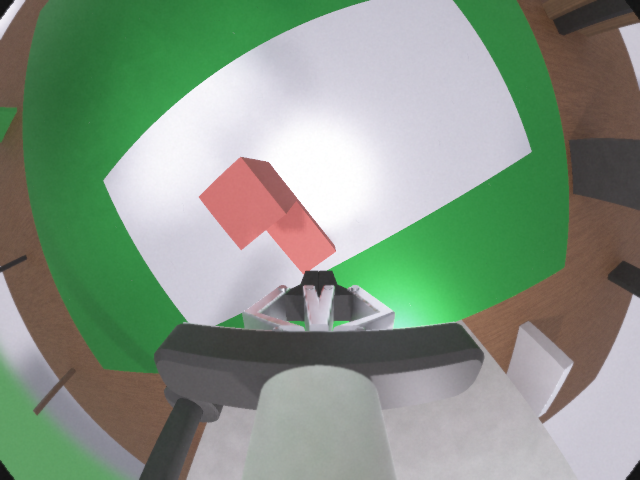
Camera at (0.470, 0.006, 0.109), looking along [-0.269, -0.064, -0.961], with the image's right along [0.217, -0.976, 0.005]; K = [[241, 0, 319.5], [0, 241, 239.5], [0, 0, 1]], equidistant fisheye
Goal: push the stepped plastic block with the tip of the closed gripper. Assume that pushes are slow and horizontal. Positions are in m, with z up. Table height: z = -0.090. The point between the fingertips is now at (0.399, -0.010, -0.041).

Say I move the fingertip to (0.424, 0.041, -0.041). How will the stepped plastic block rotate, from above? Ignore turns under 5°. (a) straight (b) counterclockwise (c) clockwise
c
